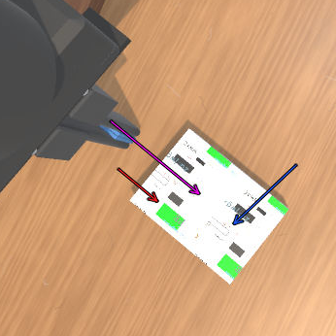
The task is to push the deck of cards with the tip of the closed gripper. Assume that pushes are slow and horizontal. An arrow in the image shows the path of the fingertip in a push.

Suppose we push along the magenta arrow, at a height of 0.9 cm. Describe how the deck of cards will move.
It slides along with almost no turn.

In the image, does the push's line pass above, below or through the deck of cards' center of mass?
Through it

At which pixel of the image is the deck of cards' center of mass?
[210, 204]

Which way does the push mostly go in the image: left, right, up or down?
right

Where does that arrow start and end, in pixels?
From [111, 121] to [198, 193]
